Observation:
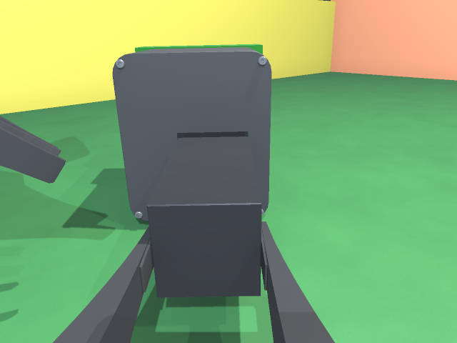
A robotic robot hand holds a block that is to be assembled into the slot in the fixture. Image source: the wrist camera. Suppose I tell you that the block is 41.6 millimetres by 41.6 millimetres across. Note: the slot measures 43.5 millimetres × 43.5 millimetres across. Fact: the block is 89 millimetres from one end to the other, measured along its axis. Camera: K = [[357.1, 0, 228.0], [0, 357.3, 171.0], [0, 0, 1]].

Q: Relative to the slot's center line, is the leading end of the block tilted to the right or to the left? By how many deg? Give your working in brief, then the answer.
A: Leading end at (214, 169)
50 mm back along its center line: (211, 206)
If it were straight, that would be at (212, 206)
The difference has a component of 0.9 px to the left
At about 2.07 px/mm, that's 0.9 / 2.07 = 0.4 mm
Its tail end leans asin(0.4 / 50) = 0° that way
Final answer: 0°
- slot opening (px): (213, 165)
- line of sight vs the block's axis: 21°
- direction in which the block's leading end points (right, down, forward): [0.00, -0.36, 0.93]
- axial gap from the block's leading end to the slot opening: 7.2 mm
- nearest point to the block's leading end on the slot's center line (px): (213, 169)
